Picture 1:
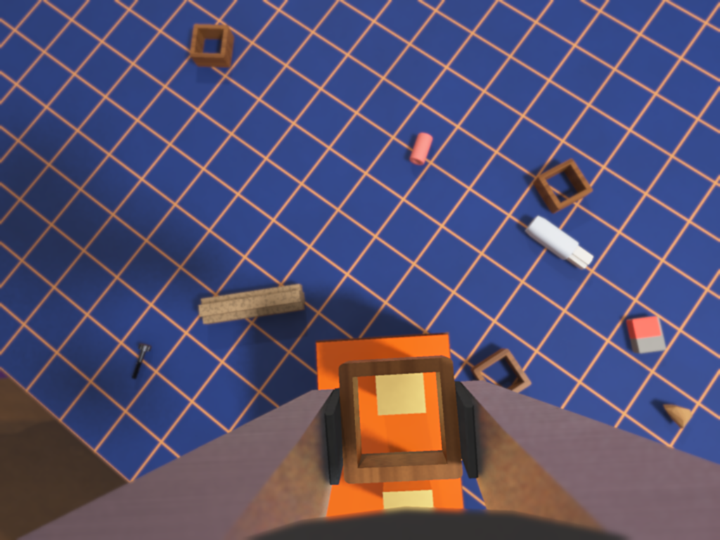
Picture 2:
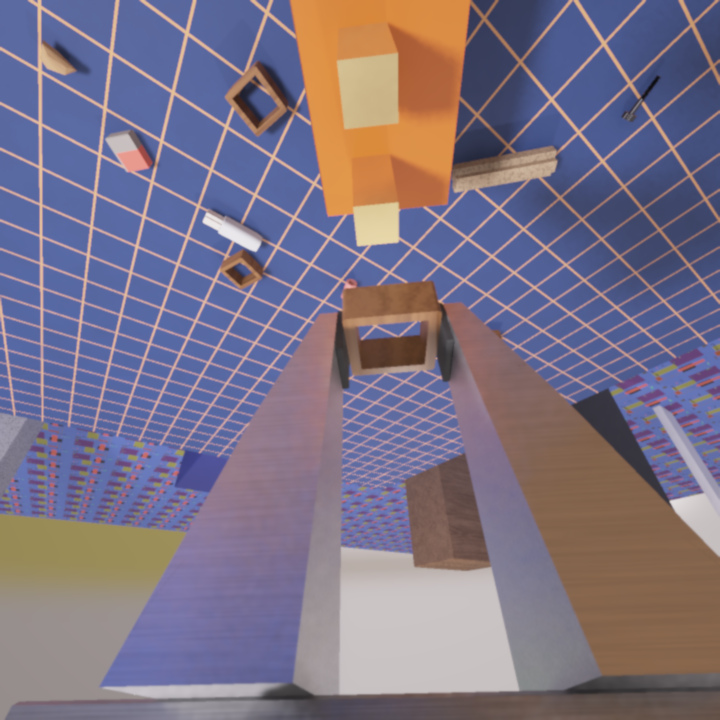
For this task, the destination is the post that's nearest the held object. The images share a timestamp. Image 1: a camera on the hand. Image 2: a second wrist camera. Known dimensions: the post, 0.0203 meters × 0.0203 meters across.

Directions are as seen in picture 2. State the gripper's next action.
It's lined up and straight, so guide it straight on.

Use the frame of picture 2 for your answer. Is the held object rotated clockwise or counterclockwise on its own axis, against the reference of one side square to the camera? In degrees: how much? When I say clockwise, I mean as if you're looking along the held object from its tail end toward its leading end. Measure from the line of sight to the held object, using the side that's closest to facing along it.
clockwise, 3°
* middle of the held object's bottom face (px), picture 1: (398, 410)
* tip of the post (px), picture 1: (400, 389)
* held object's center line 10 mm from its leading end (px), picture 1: (398, 416)
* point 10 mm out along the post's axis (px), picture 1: (400, 392)
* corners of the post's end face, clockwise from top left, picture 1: (374, 366), (422, 363), (425, 412), (378, 415)
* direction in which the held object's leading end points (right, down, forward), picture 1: [0.06, 0.14, 0.99]
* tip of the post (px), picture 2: (376, 225)
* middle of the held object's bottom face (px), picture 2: (389, 316)
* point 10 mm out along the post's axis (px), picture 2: (378, 237)
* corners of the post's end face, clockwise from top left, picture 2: (353, 206), (398, 202), (398, 242), (357, 246)
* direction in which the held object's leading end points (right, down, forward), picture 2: [-0.03, -0.79, 0.61]
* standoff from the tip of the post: 59 mm
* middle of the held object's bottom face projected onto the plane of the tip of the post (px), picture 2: (379, 226)
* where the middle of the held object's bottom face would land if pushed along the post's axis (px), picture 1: (397, 388)
